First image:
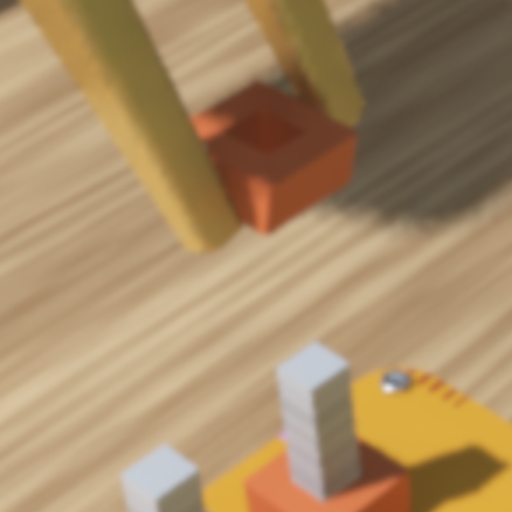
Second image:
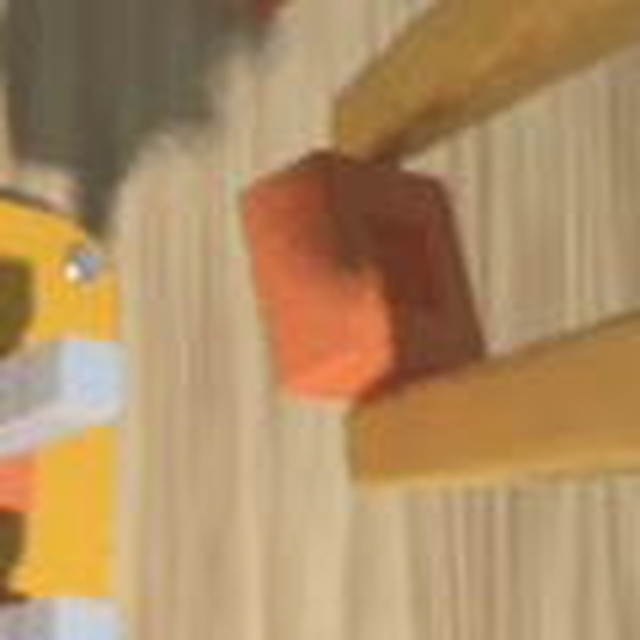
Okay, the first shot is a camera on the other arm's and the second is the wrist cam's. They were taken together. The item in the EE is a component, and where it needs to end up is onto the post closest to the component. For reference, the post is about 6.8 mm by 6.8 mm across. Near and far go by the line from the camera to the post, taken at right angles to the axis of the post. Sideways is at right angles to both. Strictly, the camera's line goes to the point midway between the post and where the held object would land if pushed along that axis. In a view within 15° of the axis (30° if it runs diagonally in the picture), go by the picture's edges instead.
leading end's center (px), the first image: (259,181)
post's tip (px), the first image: (312,365)
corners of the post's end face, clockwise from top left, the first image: (276,367), (315,341), (349,363), (310,390)
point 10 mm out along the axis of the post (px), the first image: (306,308)
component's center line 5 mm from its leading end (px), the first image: (263,149)
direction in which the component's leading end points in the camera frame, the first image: [-0.18, 0.86, 0.48]
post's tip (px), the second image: (91,373)
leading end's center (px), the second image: (322,304)
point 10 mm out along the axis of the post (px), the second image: (159,344)
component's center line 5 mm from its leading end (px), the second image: (374,278)
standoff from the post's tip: 32 mm
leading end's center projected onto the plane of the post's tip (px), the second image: (75,403)
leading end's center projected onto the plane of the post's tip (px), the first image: (284,372)
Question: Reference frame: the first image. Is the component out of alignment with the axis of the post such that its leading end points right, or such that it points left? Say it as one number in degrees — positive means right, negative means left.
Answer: -10.4
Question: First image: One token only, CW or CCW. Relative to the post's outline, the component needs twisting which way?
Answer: CW
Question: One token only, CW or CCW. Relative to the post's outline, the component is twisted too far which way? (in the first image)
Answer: CCW
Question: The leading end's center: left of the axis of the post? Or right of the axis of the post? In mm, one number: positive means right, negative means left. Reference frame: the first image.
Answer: -4
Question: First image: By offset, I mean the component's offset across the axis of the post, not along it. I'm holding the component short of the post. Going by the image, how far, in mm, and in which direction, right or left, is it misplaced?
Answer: 4 mm, left
